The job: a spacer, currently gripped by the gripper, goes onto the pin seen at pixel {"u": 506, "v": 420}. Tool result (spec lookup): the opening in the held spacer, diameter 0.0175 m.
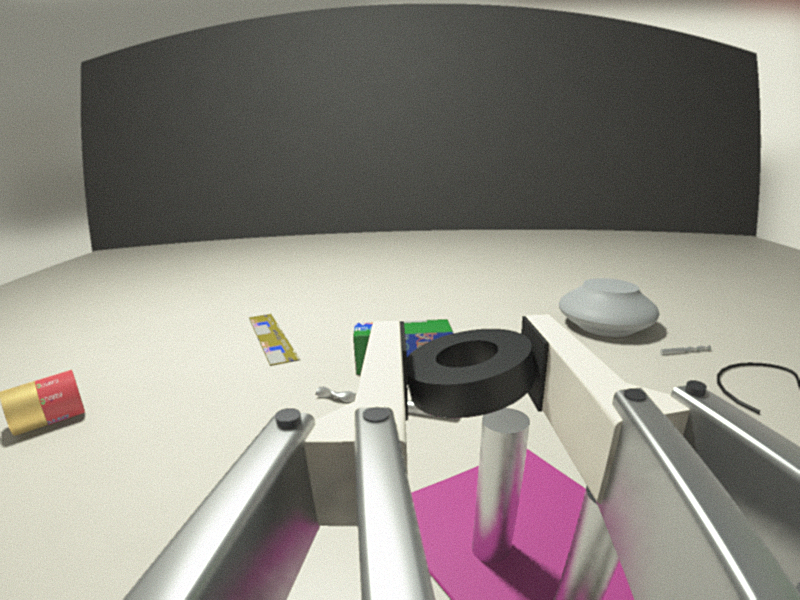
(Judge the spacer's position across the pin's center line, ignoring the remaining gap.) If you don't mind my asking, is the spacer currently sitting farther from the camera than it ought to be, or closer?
closer

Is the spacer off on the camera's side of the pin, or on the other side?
the camera's side

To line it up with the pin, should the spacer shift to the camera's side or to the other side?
the other side

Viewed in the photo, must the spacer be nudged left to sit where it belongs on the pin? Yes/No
No

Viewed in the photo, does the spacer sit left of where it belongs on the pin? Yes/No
Yes

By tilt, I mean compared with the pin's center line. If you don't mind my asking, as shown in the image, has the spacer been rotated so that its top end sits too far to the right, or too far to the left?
Its top end sits 11° too far to the left.

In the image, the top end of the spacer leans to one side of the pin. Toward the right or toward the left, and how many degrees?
Toward the left, 11°
